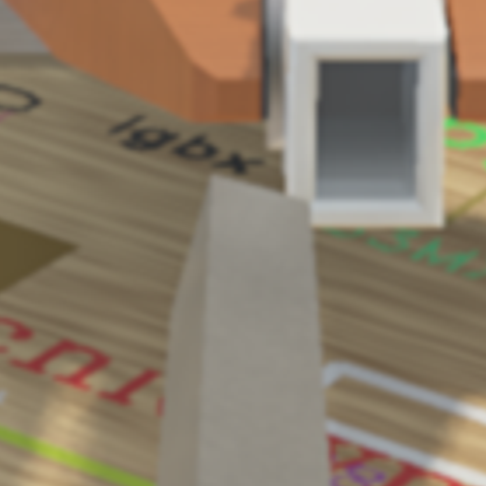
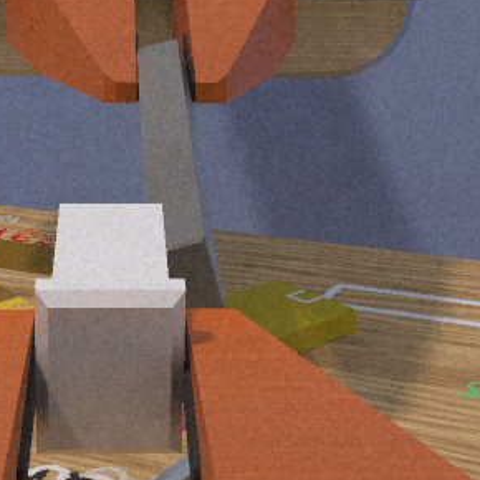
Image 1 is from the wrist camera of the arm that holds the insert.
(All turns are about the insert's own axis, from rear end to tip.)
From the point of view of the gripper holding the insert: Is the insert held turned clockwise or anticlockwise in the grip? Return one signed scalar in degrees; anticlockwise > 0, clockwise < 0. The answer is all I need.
-16
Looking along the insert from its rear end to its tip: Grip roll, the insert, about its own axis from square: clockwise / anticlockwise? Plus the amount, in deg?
Clockwise, 16 degrees
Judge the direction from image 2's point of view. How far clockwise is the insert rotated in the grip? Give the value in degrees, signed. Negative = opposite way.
-16
